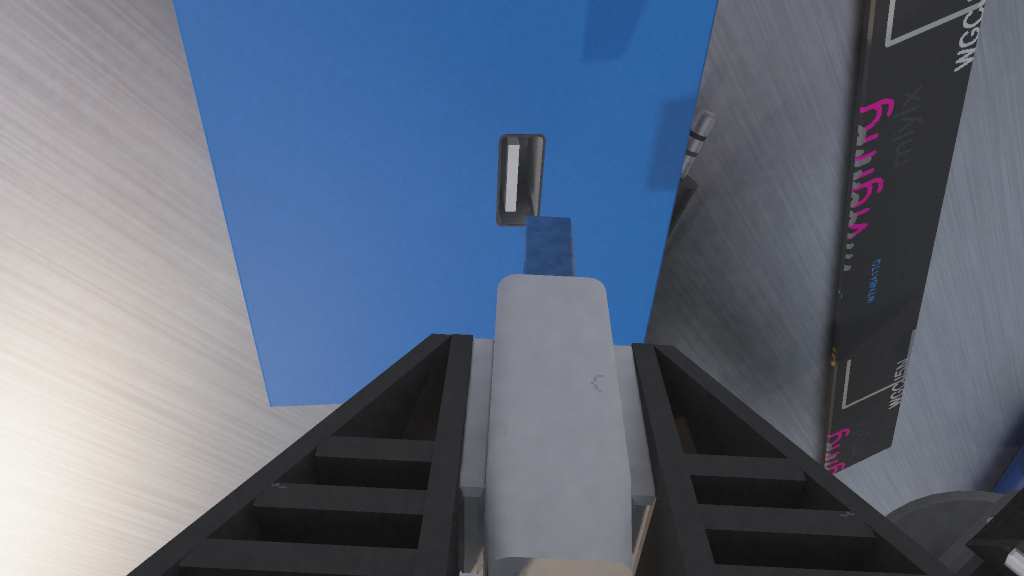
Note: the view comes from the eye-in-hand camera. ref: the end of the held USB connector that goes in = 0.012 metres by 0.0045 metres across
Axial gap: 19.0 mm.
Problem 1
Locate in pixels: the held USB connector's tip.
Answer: (544, 263)
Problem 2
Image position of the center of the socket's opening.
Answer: (519, 182)
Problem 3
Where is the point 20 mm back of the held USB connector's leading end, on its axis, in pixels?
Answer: (547, 405)
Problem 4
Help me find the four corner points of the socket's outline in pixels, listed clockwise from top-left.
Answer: (501, 136), (543, 136), (536, 223), (498, 224)
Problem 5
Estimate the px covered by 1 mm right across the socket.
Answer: 7.9
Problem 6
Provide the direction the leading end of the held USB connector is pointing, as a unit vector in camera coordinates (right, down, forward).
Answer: [0.03, -0.62, 0.79]
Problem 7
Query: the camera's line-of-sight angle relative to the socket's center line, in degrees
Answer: 30
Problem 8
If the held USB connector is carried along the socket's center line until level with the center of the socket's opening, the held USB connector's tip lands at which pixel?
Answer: (523, 174)
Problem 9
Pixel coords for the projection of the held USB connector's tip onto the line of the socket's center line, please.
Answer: (540, 272)
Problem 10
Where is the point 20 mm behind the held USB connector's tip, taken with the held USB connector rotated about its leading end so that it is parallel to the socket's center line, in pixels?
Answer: (578, 405)
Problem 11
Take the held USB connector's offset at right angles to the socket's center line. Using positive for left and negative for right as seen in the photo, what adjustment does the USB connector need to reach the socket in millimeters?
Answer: +0.6 mm
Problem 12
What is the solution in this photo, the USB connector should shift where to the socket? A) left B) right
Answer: A
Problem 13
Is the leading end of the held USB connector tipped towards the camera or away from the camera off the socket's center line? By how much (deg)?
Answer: 2° away
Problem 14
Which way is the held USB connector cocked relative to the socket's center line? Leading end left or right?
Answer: right
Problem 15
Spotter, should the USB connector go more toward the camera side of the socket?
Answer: No
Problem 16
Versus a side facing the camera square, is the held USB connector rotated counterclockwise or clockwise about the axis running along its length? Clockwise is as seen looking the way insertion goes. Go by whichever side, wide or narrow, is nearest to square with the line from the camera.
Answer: clockwise
